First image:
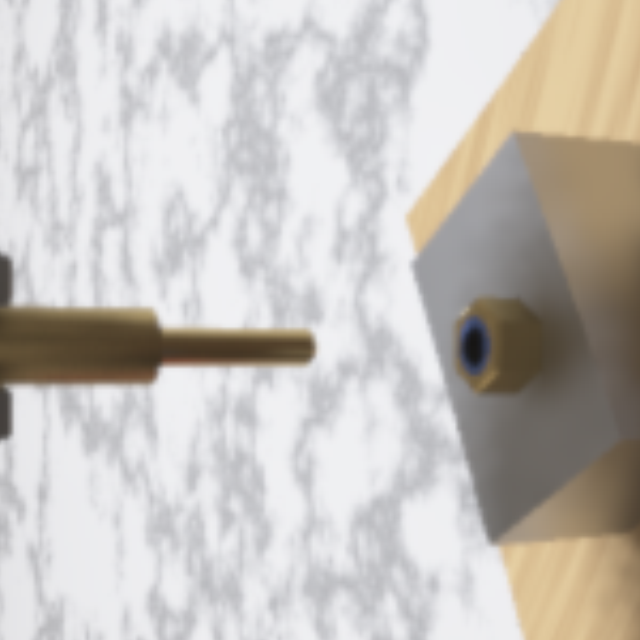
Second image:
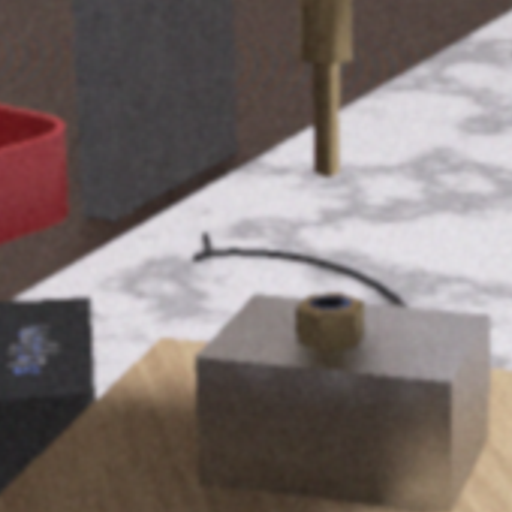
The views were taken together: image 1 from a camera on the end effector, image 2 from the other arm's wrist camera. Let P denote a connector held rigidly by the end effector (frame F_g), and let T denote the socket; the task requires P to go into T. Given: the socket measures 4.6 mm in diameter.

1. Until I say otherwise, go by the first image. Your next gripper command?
It's lined up and straight, so guide it straight in.
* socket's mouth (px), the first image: (474, 346)
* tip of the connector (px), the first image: (311, 347)
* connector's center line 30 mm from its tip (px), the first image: (34, 345)
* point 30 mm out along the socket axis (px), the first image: (226, 345)
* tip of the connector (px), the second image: (327, 174)
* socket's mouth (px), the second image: (330, 302)
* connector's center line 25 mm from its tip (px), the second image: (324, 11)
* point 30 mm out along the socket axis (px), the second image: (327, 112)
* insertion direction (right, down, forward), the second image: [0.02, 0.97, 0.25]
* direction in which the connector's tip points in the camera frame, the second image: [0.02, 0.97, 0.25]
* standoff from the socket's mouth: 20.4 mm
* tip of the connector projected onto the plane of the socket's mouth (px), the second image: (329, 302)
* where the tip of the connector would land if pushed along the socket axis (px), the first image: (474, 347)
